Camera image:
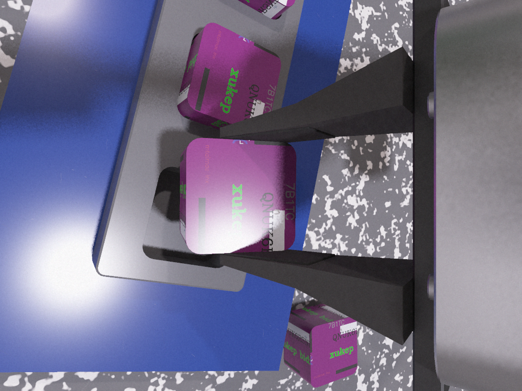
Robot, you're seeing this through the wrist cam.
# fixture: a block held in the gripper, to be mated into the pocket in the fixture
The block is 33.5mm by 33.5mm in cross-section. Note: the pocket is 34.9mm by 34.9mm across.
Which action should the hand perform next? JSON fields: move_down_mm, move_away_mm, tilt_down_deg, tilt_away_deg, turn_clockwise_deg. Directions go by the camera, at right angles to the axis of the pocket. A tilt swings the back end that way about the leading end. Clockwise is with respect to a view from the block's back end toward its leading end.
{"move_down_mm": 10.4, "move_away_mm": -6.7, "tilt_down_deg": -2, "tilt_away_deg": 12, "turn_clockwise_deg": 13}

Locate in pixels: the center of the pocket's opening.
[195, 219]

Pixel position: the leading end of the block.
[226, 194]

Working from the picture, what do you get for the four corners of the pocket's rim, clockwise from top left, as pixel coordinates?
[162, 163], [244, 186], [226, 269], [139, 257]

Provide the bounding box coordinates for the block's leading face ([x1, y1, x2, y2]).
[179, 147, 269, 241]

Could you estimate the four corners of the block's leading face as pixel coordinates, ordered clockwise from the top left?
[180, 147], [269, 151], [268, 238], [179, 241]

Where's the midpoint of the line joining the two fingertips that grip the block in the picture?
[235, 195]

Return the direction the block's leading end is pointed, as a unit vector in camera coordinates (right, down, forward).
[-0.28, -0.02, 0.96]

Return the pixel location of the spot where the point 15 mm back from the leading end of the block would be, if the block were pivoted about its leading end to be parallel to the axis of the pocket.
[244, 194]

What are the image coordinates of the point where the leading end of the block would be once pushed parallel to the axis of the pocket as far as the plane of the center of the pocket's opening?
[214, 194]

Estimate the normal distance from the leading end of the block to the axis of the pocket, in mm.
12
